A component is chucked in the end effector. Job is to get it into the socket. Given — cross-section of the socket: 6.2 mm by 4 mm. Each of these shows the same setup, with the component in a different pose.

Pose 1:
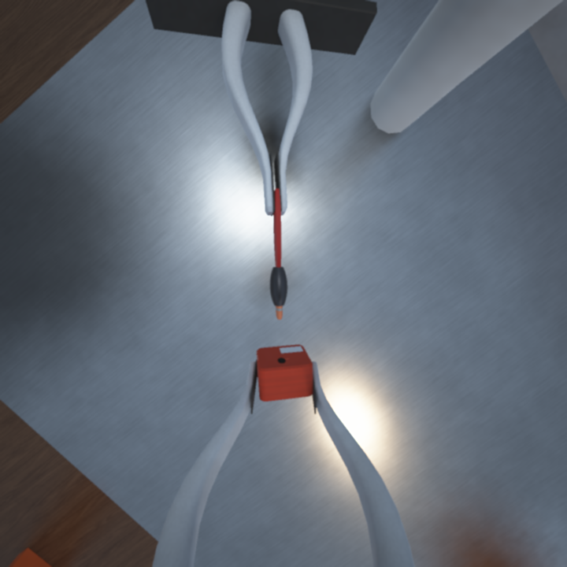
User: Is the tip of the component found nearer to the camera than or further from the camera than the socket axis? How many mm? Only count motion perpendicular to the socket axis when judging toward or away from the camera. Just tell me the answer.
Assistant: Further, 3.1 mm

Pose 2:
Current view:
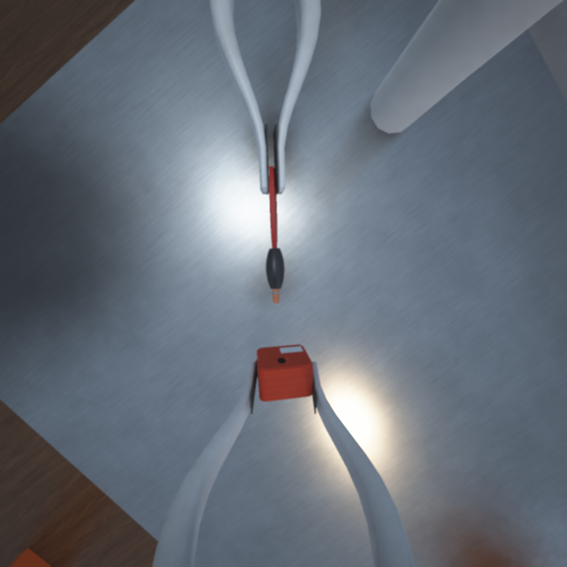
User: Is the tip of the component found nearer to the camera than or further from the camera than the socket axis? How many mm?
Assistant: Nearer, 1.0 mm

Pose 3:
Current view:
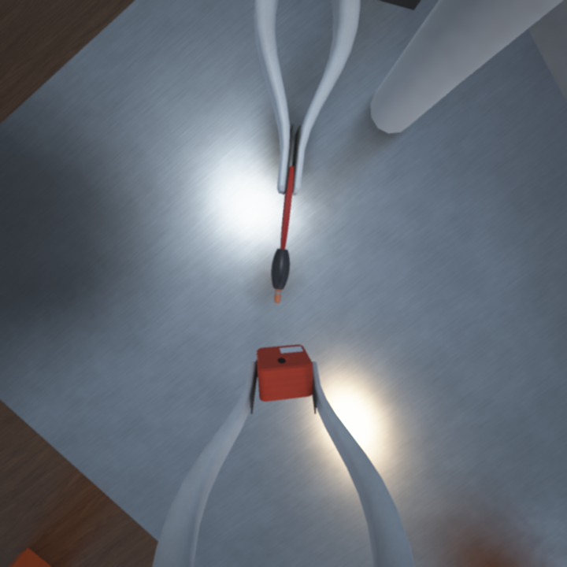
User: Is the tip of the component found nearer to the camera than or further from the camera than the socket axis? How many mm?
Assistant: Further, 0.8 mm

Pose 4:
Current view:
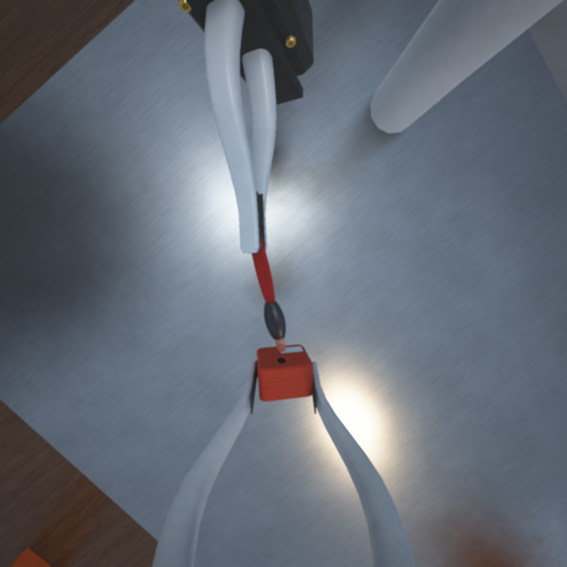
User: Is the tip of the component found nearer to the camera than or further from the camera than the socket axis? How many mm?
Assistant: Further, 3.2 mm

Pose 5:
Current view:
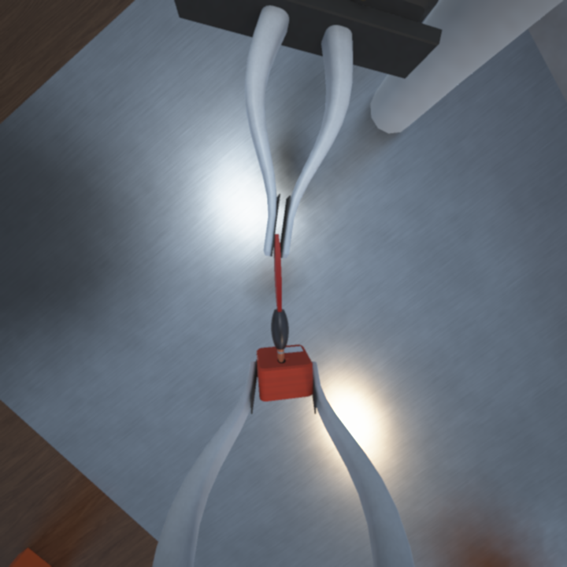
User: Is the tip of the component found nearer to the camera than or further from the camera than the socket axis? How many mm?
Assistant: 0.0 mm

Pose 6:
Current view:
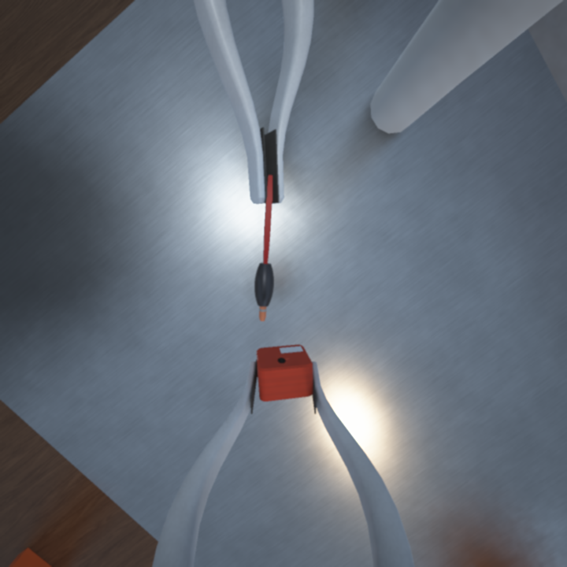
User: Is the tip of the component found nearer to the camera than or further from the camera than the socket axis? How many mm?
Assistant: Nearer, 7.1 mm

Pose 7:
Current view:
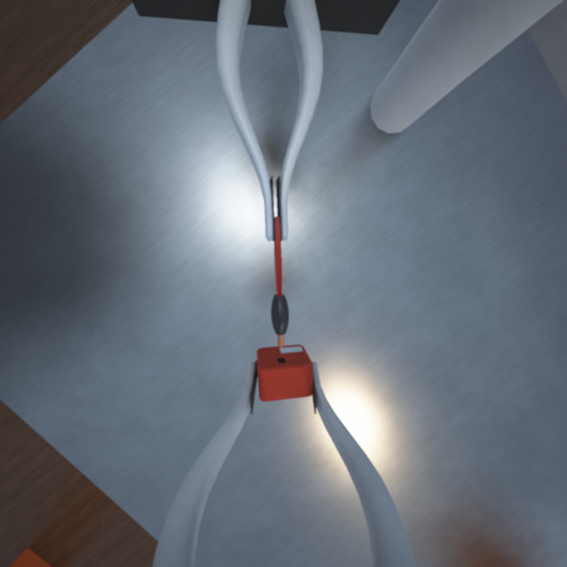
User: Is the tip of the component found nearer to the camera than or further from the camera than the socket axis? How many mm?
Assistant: 0.0 mm

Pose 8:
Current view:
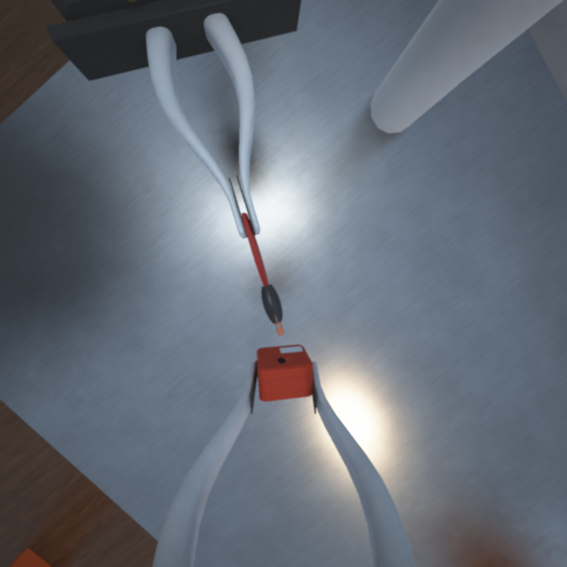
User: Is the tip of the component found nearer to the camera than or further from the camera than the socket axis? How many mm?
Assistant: Further, 2.2 mm
